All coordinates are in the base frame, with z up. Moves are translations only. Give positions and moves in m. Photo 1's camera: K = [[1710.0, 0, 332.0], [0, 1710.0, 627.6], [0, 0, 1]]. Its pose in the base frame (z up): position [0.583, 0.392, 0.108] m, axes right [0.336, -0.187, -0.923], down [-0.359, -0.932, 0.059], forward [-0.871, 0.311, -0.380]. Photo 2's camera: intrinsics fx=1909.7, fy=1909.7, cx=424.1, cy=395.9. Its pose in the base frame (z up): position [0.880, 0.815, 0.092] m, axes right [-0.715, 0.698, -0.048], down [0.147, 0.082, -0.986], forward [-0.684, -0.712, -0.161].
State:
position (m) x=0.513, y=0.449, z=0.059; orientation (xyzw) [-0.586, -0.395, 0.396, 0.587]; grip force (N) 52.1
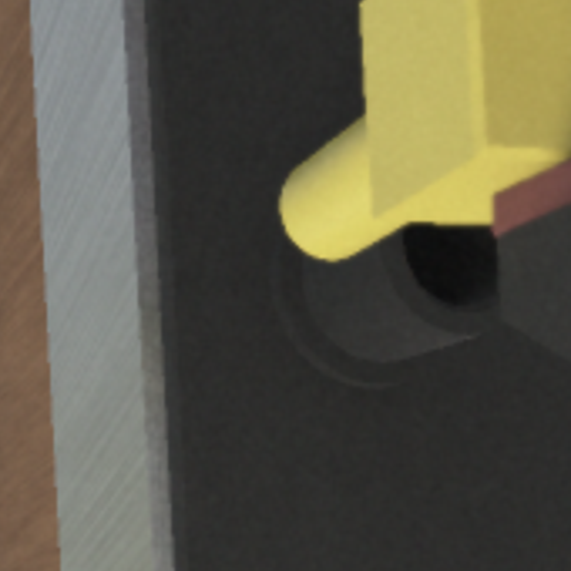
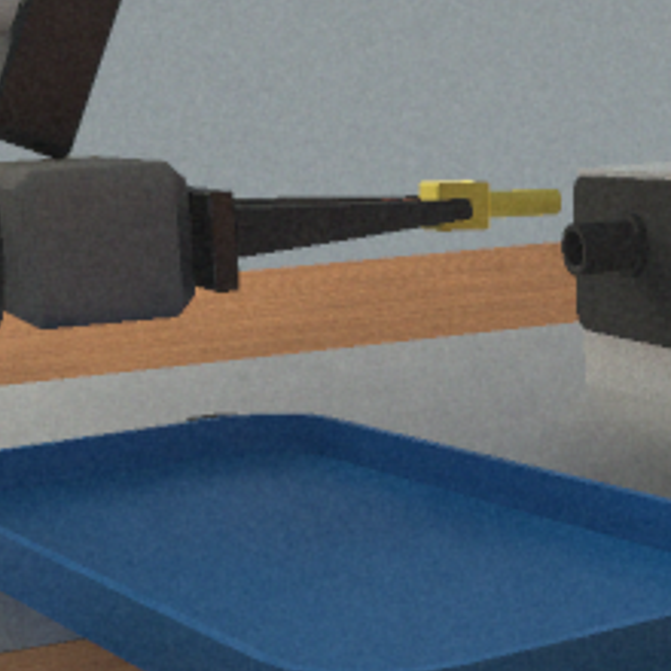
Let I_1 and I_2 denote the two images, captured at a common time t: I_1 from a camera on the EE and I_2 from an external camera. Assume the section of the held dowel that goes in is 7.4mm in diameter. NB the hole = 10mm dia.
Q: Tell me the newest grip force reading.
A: 52.1 N

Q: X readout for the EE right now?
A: 0.513
